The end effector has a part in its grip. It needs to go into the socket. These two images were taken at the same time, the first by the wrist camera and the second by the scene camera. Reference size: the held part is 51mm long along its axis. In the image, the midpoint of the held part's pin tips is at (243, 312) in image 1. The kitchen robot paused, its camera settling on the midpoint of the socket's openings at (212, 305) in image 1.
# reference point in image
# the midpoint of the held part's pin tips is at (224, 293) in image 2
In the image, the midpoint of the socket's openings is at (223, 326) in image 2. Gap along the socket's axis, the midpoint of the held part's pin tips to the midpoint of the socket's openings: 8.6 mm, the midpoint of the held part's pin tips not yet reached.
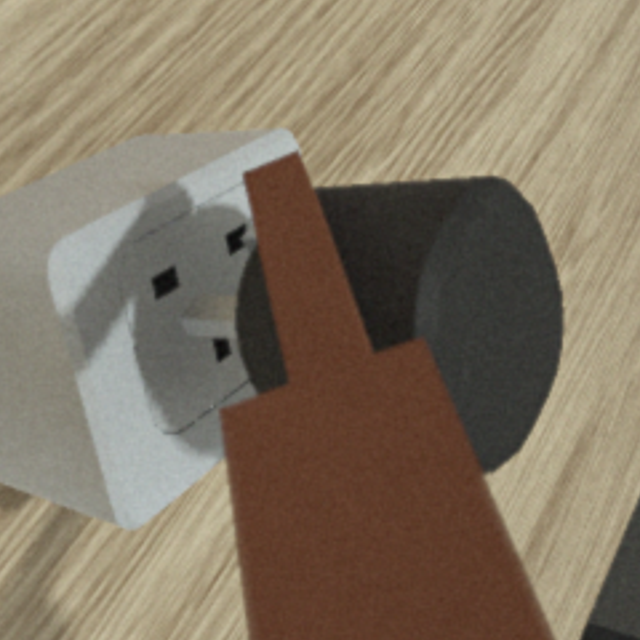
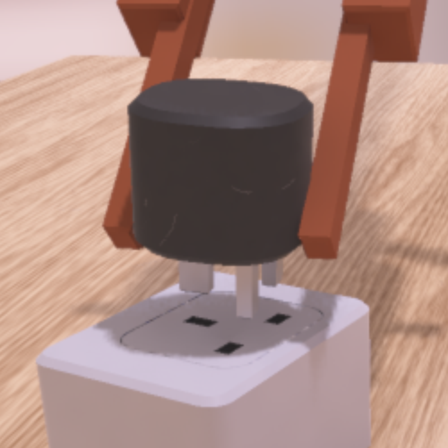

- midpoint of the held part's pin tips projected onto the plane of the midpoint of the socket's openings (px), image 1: (208, 308)
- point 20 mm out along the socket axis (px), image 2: (218, 253)
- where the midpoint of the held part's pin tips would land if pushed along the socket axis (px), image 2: (226, 324)
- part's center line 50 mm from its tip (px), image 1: (501, 326)
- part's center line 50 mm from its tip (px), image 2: (222, 99)

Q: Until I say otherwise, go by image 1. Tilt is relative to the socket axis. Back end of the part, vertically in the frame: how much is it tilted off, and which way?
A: 3.1°, up

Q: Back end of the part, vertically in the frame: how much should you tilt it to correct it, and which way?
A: 3.1°, down
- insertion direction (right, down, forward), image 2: [0.01, 0.91, 0.43]
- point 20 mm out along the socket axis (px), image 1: (297, 315)

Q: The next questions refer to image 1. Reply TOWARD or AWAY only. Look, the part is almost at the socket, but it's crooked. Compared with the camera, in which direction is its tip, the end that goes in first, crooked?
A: AWAY

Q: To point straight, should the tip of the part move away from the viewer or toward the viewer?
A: toward

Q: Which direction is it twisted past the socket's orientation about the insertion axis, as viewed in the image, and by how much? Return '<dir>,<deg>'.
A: counterclockwise,17.9

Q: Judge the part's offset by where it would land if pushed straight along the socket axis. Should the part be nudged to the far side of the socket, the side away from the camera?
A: Yes

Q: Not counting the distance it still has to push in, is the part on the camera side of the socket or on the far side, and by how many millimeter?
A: On the camera side, 1.2 mm.
